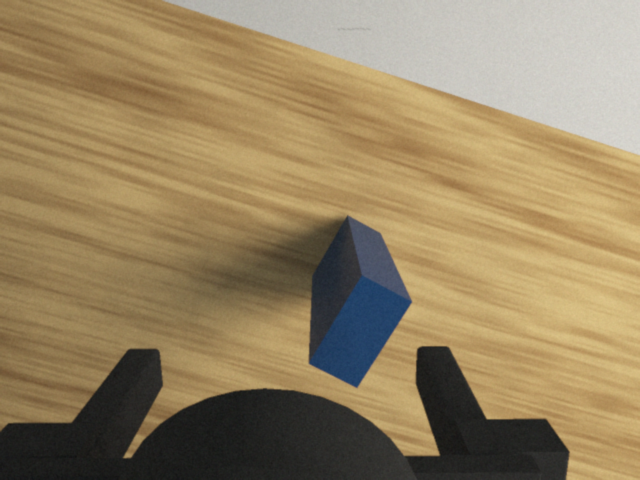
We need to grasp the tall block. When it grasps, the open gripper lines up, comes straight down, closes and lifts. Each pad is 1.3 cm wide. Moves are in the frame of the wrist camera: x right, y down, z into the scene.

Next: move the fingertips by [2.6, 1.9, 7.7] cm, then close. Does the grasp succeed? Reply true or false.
false
